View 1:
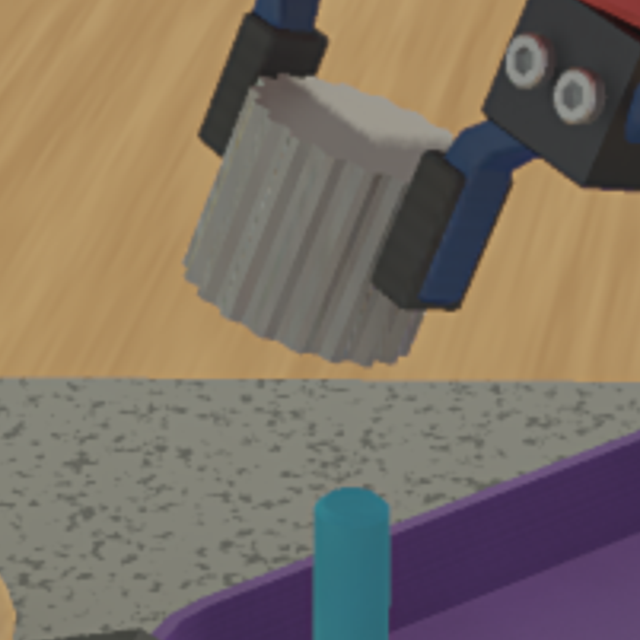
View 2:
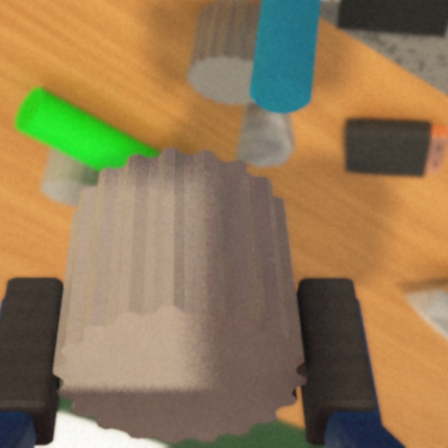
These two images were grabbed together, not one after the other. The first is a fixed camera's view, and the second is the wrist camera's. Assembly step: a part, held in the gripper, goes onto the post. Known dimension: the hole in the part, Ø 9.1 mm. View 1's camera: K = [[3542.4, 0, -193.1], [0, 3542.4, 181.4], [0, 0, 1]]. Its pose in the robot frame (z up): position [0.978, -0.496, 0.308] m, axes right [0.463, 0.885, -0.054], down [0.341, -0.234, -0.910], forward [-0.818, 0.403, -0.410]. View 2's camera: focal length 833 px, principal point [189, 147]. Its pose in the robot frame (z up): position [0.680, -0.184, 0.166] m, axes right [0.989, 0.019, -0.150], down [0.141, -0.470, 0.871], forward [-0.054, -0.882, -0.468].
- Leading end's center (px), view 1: [296, 305]
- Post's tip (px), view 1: [352, 501]
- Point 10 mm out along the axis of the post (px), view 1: [353, 425]
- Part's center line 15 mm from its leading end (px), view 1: [342, 191]
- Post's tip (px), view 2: [279, 100]
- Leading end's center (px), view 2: [180, 225]
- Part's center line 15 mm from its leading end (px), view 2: [180, 321]
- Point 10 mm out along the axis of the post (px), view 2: [272, 163]
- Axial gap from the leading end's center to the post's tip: 21 mm
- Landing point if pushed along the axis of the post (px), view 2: [203, 91]
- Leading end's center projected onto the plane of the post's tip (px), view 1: [295, 464]
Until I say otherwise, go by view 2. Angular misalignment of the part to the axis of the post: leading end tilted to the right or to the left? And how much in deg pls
Left, 8 degrees
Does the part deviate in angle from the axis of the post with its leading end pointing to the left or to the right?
Left
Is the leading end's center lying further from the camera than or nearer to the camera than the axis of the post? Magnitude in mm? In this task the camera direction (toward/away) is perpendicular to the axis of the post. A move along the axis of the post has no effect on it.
0 mm
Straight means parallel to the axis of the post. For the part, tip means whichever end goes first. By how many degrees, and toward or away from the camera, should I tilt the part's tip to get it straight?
19 degrees, toward the camera.
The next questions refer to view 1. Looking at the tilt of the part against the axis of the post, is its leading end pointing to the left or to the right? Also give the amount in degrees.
Left, 20 degrees
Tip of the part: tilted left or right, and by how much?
Left by 20°
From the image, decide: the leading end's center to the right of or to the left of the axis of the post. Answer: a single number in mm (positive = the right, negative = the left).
-7
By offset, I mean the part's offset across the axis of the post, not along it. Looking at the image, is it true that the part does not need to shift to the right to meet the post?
No
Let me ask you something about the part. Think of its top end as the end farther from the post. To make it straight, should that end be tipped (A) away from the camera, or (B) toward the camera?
B
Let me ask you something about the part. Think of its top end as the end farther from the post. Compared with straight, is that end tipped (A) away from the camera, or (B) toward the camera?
A
